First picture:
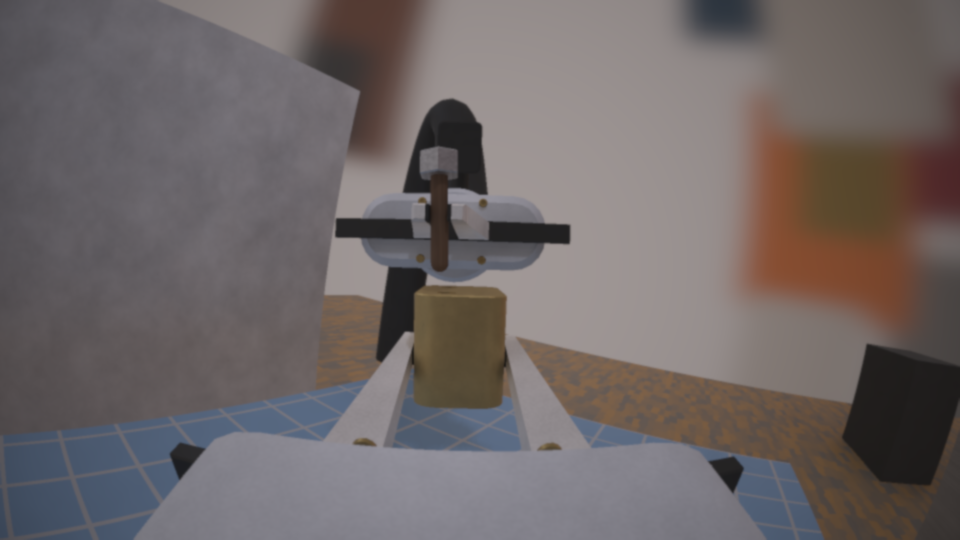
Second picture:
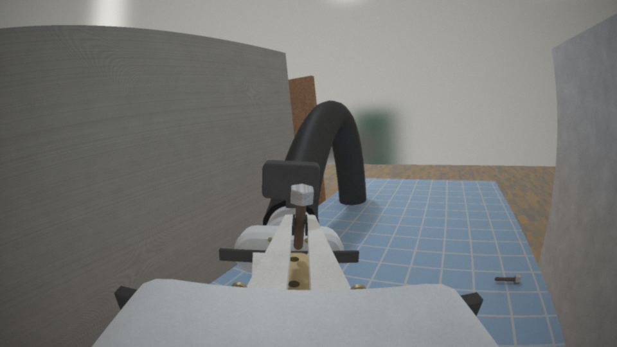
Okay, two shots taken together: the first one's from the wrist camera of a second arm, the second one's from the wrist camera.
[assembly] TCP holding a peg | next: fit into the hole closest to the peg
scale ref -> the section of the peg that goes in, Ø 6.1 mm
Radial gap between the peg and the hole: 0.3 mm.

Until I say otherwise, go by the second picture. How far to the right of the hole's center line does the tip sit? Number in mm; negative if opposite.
2.5

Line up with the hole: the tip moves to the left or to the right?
Left
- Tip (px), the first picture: (439, 272)
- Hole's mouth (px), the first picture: (446, 292)
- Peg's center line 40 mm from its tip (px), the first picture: (439, 158)
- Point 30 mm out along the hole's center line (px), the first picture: (449, 204)
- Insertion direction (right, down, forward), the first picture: [-0.03, 1.00, 0.02]
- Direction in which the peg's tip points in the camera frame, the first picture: [0.02, 1.00, -0.07]
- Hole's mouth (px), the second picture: (294, 259)
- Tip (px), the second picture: (298, 249)
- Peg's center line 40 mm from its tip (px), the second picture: (302, 191)
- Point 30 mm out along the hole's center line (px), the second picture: (294, 216)
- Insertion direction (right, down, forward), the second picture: [-0.02, 0.98, 0.21]
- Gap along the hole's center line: 7.0 mm
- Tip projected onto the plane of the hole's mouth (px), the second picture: (297, 258)
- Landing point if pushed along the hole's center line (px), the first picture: (439, 292)

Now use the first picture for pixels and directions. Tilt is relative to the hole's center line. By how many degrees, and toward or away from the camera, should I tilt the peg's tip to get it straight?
5 degrees, away from the camera.

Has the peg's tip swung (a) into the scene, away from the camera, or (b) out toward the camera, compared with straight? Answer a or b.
b
